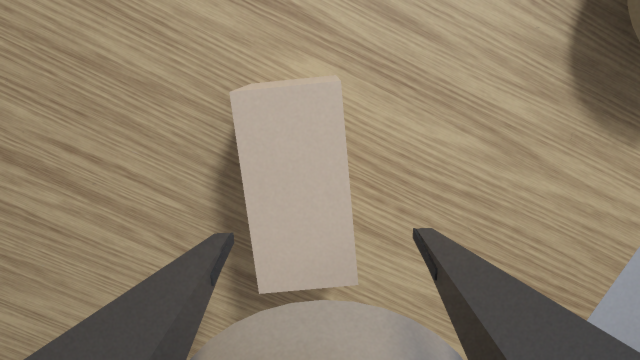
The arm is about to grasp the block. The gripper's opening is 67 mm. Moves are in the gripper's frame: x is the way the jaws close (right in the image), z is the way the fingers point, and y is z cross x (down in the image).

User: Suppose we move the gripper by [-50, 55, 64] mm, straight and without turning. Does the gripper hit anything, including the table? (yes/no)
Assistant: yes

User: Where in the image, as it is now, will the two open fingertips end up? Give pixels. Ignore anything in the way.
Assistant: [170, 290] and [294, 287]

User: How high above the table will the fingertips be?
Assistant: 18 mm

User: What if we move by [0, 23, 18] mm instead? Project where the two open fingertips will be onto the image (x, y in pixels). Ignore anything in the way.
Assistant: [245, 271] and [403, 267]

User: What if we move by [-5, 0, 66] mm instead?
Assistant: [247, 188] and [378, 185]

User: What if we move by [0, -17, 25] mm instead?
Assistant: [241, 176] and [402, 172]

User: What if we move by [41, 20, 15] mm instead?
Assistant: [341, 265] and [502, 261]
